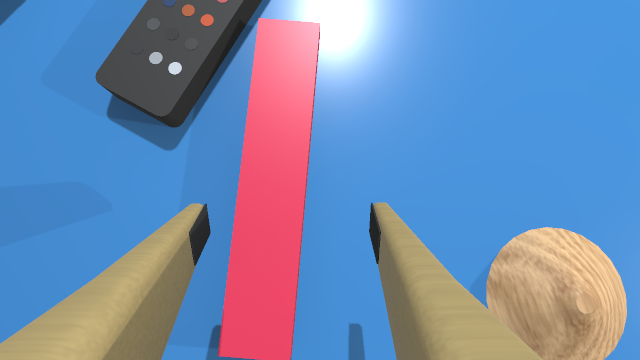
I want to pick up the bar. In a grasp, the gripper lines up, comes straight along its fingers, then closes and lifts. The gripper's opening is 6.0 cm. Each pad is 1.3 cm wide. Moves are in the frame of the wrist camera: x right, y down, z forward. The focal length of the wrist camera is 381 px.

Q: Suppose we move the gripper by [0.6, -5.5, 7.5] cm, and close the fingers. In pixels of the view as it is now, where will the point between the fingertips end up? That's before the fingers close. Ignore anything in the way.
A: [310, 107]

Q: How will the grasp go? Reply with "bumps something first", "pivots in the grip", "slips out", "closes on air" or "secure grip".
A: bumps something first

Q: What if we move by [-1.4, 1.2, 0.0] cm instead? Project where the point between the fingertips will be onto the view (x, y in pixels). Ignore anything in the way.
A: [250, 249]

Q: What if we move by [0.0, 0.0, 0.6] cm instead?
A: [290, 215]

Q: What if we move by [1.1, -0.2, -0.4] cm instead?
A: [319, 212]

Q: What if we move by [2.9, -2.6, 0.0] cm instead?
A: [368, 148]

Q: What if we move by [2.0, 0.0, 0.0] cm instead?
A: [343, 217]

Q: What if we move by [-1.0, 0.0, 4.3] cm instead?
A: [276, 208]

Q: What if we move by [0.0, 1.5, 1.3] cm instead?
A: [292, 250]

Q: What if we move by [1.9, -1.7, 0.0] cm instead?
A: [340, 171]
